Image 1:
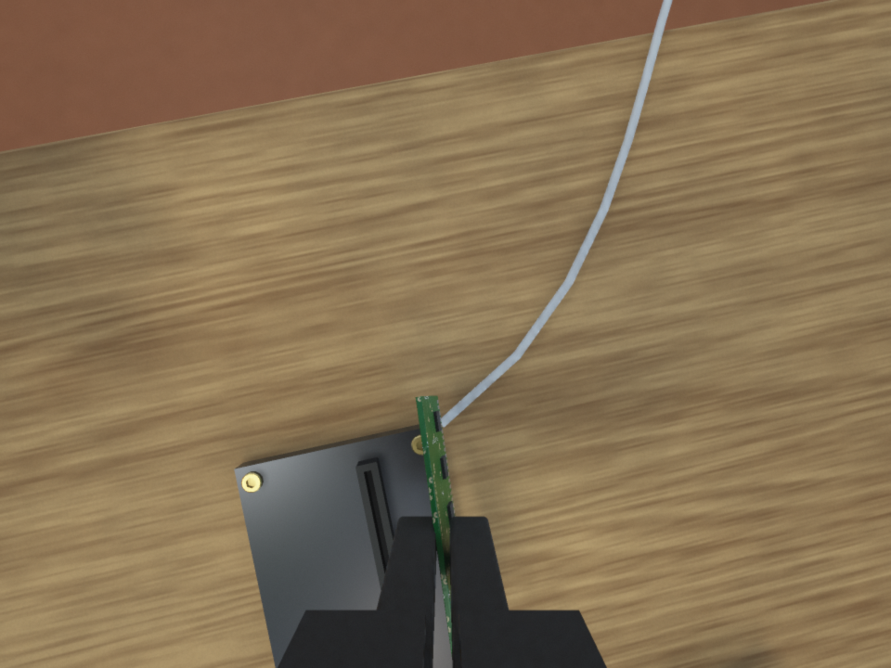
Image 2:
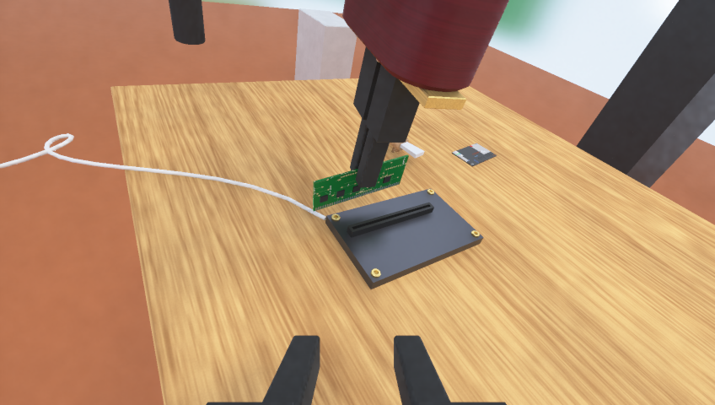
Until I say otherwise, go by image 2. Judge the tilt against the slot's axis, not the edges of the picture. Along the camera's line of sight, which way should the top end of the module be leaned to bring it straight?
Away from the camera
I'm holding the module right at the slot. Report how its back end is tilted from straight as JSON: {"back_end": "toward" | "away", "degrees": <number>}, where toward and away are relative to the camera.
{"back_end": "toward", "degrees": 12}
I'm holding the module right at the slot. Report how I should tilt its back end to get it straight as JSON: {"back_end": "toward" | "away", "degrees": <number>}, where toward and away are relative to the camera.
{"back_end": "away", "degrees": 12}
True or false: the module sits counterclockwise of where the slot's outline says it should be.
False.
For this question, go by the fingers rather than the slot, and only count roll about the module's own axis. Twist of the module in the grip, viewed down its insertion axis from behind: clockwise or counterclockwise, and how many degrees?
Counterclockwise 9°
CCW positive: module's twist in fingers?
+9°
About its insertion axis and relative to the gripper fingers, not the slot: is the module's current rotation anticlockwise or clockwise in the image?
anticlockwise
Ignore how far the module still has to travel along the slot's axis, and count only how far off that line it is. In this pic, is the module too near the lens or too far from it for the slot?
Too far
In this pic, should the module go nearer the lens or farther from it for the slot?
Nearer
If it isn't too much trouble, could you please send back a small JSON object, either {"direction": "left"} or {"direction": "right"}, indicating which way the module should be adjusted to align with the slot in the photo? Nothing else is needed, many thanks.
{"direction": "right"}
